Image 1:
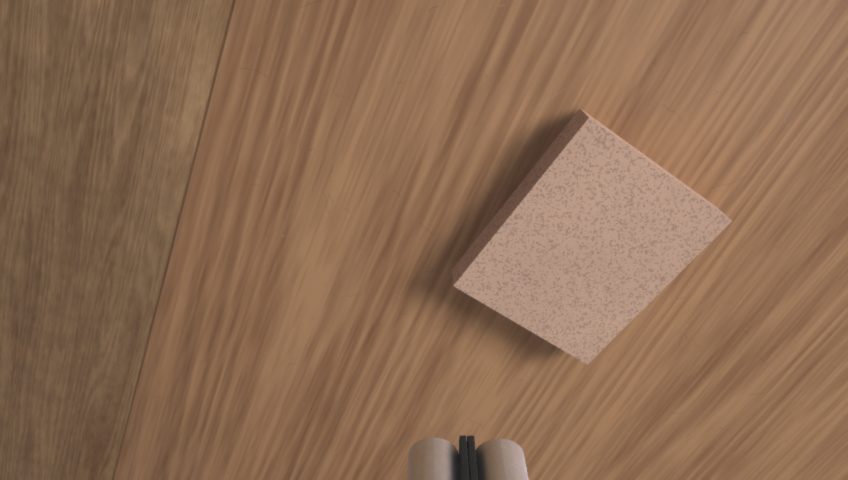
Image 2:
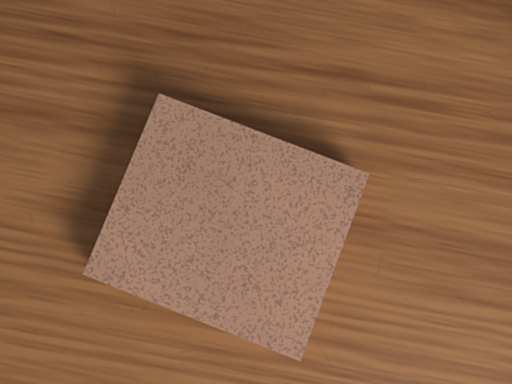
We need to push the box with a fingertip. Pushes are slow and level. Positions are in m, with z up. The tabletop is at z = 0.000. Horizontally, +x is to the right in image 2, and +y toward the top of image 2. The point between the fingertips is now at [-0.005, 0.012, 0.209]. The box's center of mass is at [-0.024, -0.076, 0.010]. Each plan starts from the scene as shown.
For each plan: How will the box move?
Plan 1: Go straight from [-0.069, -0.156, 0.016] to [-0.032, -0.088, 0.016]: It slides along with almost no turn.
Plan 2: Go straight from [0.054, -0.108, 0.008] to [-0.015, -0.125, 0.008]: It slides, and turns clockwise by about 30° (seen from above).
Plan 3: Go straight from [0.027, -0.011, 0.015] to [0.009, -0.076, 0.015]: It slides, and turns clockwise by about 25° (seen from above).
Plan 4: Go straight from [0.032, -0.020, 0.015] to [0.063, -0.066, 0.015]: It slides, and turns clockwise by about 15° (seen from above).
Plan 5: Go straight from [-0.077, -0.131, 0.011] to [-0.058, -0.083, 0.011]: It slides, and turns clockwise by about 20° (seen from above).
